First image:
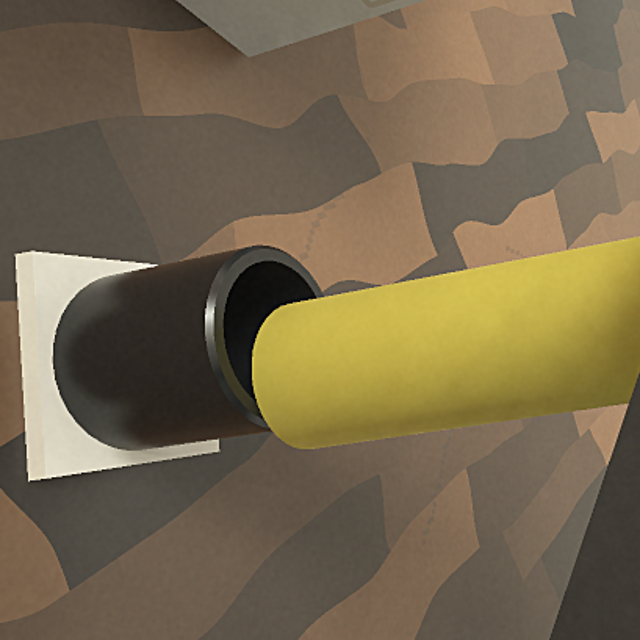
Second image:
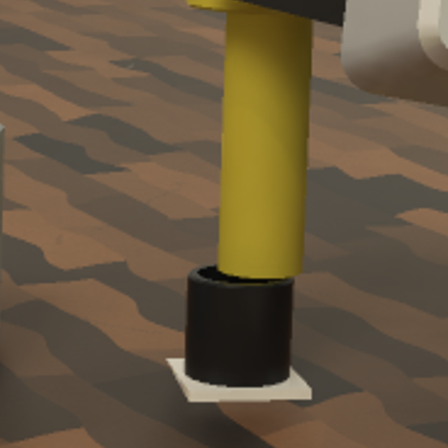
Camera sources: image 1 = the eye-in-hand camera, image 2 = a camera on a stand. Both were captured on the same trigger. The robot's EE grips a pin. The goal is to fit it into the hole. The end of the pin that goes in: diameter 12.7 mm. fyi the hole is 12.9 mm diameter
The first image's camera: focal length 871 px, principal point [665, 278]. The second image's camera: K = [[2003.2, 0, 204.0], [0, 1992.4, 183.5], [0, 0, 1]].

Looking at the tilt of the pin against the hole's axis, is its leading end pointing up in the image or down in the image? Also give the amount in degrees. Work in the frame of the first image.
0°
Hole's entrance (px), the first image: [280, 335]
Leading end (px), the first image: [304, 375]
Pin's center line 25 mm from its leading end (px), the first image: [572, 330]
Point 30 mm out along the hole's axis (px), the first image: [614, 276]
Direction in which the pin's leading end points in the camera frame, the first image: [-0.96, 0.17, 0.24]
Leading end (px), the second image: [260, 269]
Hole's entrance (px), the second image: [240, 274]
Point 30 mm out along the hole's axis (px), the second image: [249, 71]
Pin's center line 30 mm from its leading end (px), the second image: [267, 68]
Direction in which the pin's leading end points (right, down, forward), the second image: [-0.03, 0.98, 0.17]
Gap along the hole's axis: 0.2 mm
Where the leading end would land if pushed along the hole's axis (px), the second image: [260, 270]
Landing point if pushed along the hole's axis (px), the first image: [302, 375]
